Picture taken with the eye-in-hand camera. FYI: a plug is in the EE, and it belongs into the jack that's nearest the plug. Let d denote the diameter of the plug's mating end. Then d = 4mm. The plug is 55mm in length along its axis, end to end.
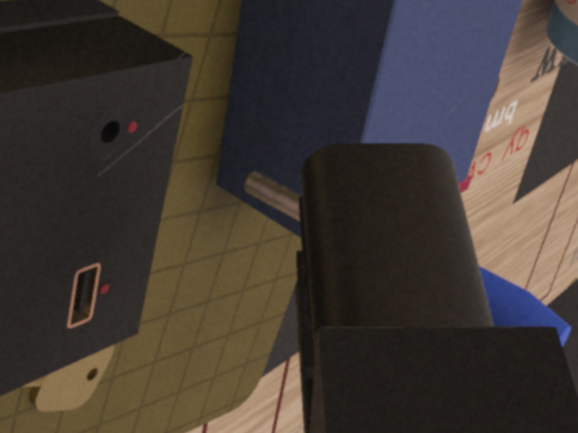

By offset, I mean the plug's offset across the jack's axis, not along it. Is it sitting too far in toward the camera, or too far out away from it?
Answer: Too far out away from it

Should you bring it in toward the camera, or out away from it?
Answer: In toward the camera

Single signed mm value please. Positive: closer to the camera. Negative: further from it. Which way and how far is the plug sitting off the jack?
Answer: -3.8

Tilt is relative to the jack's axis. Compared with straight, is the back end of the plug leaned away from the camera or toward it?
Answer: Away from the camera

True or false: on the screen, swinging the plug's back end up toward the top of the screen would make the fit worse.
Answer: True

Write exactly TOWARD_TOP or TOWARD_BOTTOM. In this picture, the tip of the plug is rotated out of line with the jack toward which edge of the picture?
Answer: TOWARD_BOTTOM

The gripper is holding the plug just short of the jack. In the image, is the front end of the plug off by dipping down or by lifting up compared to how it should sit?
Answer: down

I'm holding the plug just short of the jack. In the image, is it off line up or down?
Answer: up
